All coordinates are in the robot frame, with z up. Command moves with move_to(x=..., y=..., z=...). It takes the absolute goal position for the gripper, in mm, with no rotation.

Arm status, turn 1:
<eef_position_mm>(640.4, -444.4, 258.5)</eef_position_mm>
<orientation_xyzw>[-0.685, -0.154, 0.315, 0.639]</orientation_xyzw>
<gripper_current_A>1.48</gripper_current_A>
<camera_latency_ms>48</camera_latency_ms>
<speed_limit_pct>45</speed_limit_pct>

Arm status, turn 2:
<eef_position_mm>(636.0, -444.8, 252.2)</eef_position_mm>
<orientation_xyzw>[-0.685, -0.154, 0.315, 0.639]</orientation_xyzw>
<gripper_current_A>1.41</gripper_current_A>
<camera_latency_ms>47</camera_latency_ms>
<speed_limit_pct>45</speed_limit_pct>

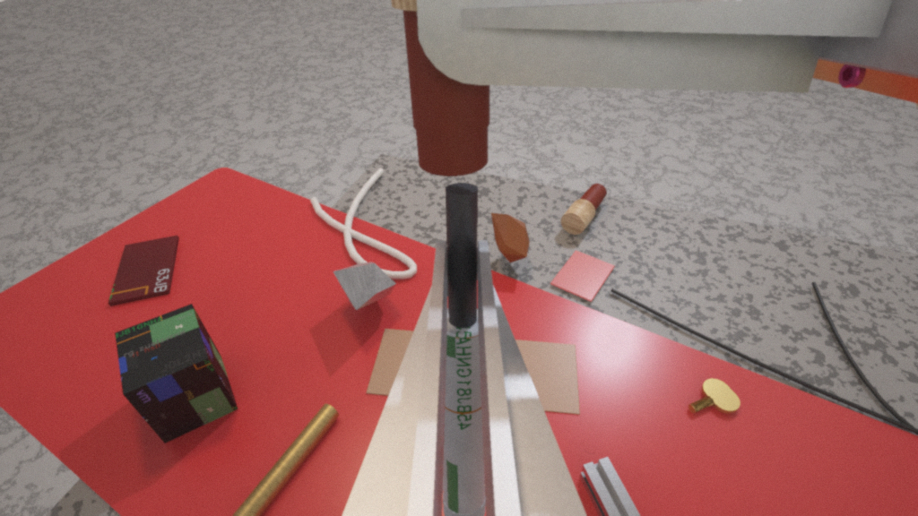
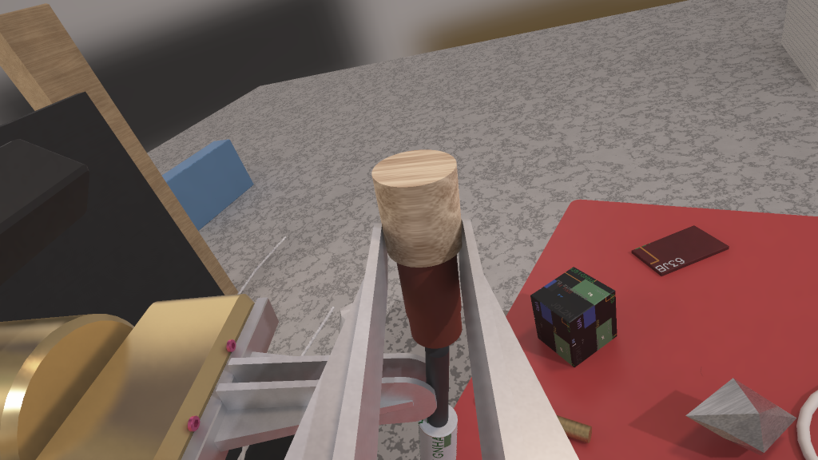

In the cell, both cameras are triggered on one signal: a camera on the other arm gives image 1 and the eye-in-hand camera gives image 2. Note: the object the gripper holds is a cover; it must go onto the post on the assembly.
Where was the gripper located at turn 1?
(640.4, -444.4, 258.5)
